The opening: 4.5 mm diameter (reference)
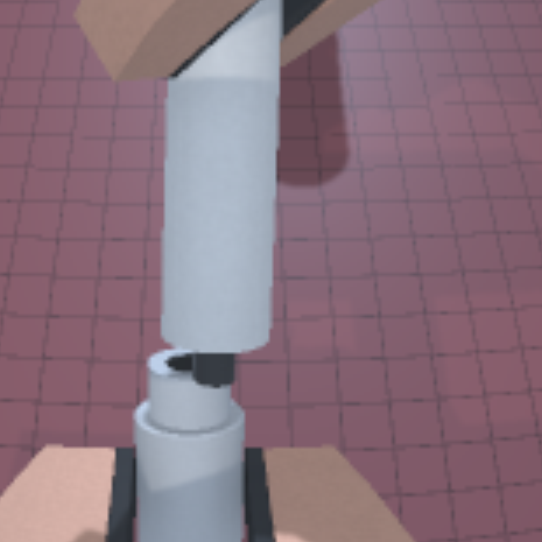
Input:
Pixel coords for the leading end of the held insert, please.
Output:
[214, 379]
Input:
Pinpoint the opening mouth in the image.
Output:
[189, 362]
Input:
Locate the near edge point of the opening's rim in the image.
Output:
[188, 371]
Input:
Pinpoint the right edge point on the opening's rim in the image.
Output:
[211, 362]
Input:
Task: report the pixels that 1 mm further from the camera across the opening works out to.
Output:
3.7
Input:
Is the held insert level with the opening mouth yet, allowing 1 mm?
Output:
Yes
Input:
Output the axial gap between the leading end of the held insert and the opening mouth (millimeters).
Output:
0.2 mm
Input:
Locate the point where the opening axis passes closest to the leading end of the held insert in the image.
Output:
[189, 360]
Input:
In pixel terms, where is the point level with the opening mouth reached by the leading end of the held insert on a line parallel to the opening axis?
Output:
[214, 381]
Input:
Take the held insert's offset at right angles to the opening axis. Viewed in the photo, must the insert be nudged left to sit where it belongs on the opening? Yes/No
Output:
Yes
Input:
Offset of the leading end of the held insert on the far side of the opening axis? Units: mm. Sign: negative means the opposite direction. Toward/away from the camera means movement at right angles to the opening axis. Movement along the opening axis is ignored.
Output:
-4.8
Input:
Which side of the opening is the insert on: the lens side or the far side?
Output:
the lens side
